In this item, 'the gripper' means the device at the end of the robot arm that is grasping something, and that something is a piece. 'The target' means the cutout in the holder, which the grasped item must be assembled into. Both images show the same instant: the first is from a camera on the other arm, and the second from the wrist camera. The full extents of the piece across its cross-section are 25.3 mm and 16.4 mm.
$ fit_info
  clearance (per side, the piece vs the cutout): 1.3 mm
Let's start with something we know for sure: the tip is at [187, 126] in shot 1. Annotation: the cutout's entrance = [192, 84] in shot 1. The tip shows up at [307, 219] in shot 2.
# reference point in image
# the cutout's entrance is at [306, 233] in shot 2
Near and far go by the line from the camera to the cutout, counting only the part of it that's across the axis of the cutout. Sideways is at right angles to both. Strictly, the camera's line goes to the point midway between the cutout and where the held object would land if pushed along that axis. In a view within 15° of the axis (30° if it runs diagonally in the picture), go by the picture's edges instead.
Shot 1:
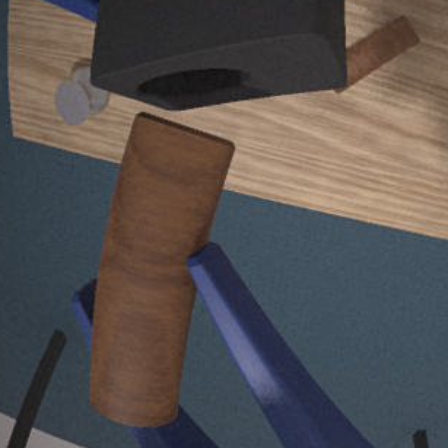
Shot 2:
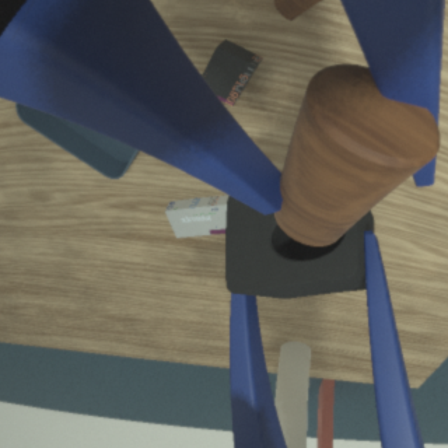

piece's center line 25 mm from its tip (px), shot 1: [157, 231]
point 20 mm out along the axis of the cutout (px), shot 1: [194, 174]
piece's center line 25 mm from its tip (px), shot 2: [320, 197]
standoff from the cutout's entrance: 9 mm
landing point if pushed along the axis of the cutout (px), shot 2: [314, 225]
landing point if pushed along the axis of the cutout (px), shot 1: [187, 89]
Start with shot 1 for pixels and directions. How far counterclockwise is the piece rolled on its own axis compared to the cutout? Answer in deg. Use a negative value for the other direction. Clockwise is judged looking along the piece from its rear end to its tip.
-30.5
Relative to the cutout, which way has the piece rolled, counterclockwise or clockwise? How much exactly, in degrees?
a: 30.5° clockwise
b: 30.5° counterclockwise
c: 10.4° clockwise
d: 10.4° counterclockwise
a
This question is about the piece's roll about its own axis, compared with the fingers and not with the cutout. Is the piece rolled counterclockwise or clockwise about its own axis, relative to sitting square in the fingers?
clockwise
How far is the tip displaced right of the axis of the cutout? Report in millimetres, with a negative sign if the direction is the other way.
-1
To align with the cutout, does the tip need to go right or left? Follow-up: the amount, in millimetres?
1 mm right
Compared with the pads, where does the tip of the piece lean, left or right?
right
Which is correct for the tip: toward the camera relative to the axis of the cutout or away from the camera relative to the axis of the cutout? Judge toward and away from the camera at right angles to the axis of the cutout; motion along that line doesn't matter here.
away
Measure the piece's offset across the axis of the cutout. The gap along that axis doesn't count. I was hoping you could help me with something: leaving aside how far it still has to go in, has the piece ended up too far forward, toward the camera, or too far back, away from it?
back
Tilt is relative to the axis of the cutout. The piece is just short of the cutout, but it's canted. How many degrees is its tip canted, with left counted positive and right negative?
-21.0°
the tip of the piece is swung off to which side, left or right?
right
